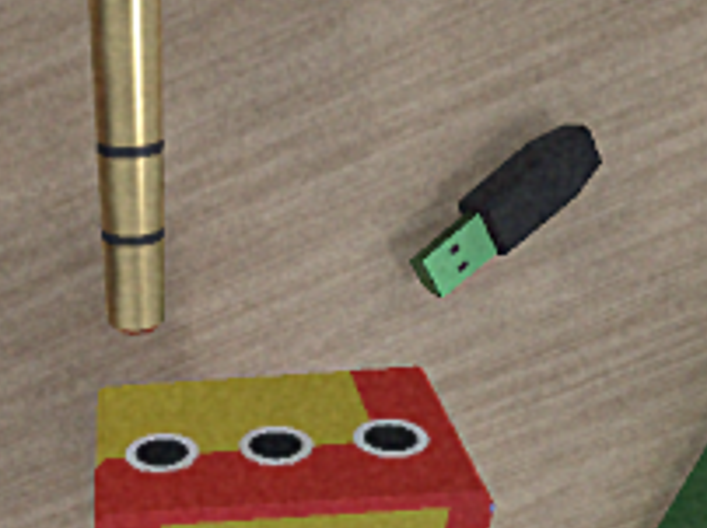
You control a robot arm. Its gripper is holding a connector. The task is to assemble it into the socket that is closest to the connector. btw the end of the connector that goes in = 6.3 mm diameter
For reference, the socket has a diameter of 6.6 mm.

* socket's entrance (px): (161, 452)
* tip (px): (136, 326)
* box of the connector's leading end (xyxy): [115, 318, 156, 335]
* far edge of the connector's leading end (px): (135, 318)
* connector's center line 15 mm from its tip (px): (130, 167)
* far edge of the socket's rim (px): (160, 438)
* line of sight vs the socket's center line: 60°
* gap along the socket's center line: 16.1 mm
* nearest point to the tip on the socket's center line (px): (155, 319)
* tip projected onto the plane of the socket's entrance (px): (144, 460)

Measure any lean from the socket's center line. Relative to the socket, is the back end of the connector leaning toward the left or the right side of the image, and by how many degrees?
Toward the right side, 2 degrees

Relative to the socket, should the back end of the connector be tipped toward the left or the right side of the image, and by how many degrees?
Toward the left side, 2 degrees

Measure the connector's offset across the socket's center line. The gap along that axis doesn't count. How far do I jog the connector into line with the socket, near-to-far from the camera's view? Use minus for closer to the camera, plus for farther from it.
+1.5 mm

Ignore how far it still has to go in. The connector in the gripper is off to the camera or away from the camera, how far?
To the camera, 1.5 mm.
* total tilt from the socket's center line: 2°
